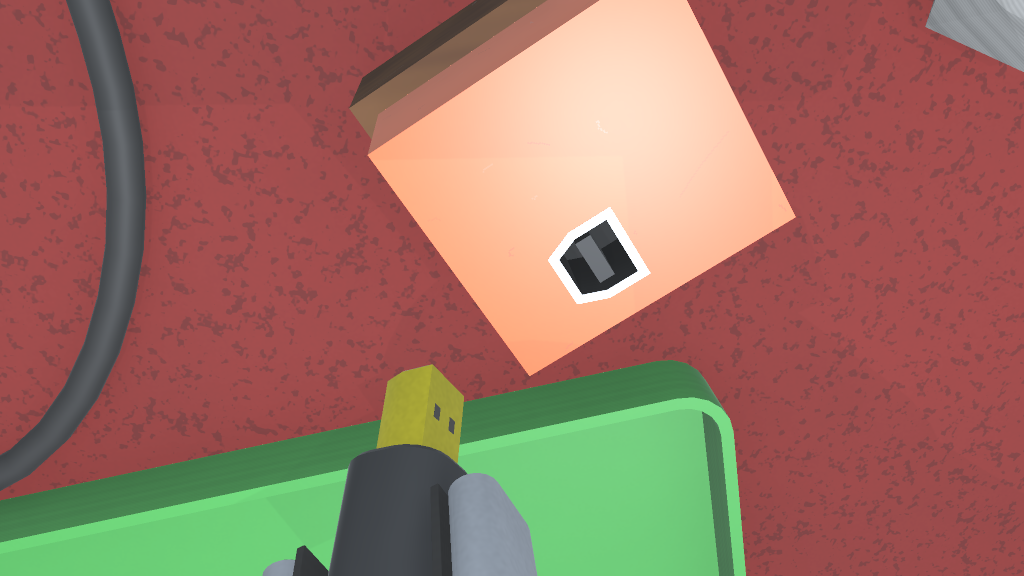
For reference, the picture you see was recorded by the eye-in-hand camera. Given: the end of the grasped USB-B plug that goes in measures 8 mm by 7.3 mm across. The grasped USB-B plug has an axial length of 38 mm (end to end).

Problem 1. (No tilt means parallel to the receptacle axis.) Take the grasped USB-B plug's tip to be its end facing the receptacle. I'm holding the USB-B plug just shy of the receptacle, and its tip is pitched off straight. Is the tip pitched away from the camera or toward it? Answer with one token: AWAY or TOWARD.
TOWARD

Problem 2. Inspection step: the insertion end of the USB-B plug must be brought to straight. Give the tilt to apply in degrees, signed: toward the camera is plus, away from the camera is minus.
-26.1°

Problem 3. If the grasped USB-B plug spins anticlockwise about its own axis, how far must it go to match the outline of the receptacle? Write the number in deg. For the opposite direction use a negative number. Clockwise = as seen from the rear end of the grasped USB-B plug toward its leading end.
5.2

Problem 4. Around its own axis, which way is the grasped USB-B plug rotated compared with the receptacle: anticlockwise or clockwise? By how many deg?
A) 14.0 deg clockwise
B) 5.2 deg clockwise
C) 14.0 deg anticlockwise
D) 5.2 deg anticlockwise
B

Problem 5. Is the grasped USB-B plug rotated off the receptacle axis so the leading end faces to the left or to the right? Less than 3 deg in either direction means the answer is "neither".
right

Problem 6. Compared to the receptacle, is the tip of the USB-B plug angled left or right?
Right.

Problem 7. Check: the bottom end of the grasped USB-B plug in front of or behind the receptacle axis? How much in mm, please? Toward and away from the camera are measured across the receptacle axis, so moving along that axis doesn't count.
10.2 mm behind

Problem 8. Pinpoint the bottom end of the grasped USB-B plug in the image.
(424, 384)

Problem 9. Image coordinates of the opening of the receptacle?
(596, 261)

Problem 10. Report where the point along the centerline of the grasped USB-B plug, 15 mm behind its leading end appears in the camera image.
(409, 495)

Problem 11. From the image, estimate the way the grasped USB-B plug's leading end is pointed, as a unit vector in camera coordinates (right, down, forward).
[0.05, -0.78, 0.62]

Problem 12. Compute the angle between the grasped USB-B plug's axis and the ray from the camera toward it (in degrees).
58.6

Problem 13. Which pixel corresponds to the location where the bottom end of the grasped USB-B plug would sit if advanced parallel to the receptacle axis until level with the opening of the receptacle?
(424, 371)
